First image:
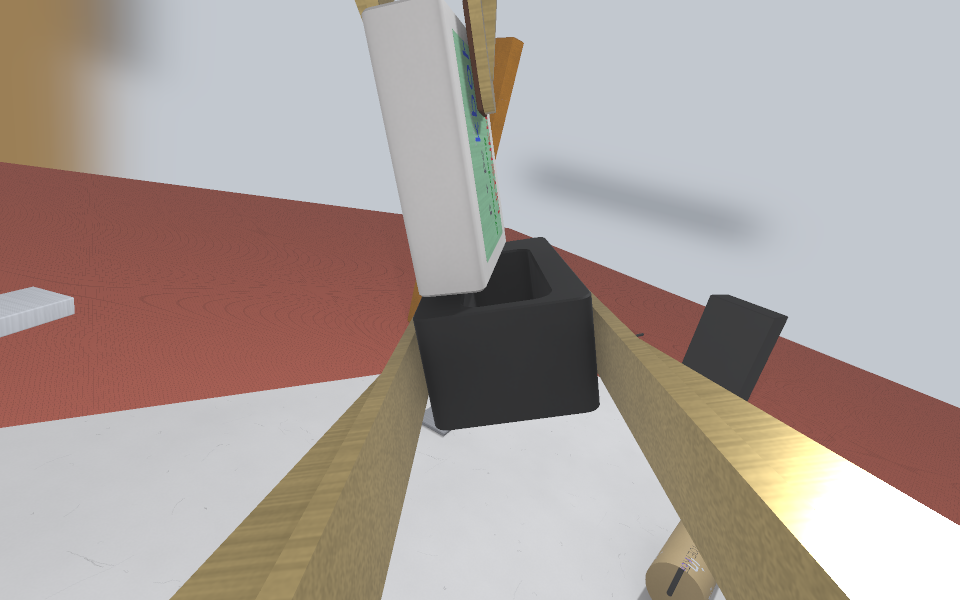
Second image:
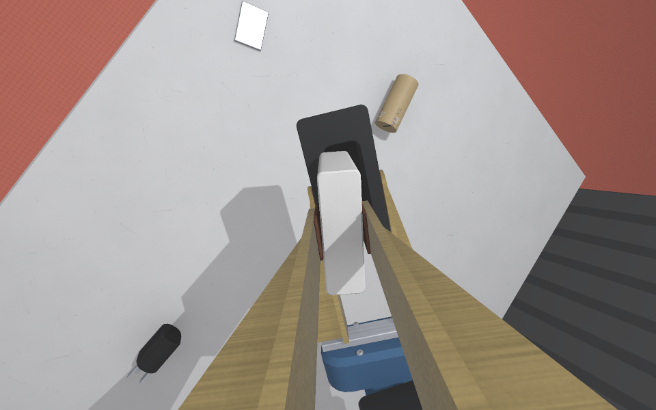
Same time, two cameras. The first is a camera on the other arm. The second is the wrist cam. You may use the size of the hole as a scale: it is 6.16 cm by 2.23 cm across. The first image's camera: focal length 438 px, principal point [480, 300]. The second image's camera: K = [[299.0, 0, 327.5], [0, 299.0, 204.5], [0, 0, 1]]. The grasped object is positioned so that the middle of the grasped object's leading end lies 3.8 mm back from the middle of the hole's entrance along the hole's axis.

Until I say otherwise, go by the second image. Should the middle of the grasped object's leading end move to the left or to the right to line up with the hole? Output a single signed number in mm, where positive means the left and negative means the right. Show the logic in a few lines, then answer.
Leading end at [336, 197], hole at [350, 191]
Gap along the axis ≈ 3.8 mm
Pushed straight in, it lands at [336, 195]
Its miss has a component of 13.9 px to the left
Scale that way ≈ 1.56 px/mm
Offset = 13.9 / 1.56 = 8.9 mm
Answer: -8.9
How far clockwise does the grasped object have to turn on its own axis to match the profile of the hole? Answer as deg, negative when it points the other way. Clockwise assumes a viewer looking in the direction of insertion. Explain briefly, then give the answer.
Across its leading end, its midline runs from [323, 197] to [349, 196]
Matched to the hole, that would run from [324, 199] to [349, 194]
So it's rolled about 9° clockwise
Answer: -9
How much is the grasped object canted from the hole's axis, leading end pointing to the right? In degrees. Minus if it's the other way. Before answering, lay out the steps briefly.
Leading end at [336, 197]
50 mm back along its center line: [340, 225]
If it were straight, that would be at [340, 222]
The difference has a component of 0.6 px to the right
At about 2.13 px/mm, that's 0.6 / 2.13 = 0.3 mm
Its tail end leans asin(0.3 / 50) = 0° that way
Answer: 0
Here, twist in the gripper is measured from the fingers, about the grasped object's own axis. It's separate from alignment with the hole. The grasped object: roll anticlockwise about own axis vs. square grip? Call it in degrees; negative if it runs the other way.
-4
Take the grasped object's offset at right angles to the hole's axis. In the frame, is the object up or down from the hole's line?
It's down from the line in the frame.
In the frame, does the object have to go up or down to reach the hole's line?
It has to go up in the frame.
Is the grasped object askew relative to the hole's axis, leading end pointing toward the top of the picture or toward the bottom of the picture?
up
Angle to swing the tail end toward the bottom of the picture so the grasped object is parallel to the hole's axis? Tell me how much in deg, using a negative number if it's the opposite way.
-2
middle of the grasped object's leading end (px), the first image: [470, 264]
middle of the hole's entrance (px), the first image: [501, 271]
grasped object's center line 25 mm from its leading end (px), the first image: [456, 182]
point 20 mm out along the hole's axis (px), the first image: [492, 207]
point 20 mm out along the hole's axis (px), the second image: [353, 199]
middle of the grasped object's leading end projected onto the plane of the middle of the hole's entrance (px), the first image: [472, 276]
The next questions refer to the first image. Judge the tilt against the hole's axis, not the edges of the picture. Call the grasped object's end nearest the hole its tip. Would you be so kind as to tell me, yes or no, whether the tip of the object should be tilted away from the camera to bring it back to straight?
No
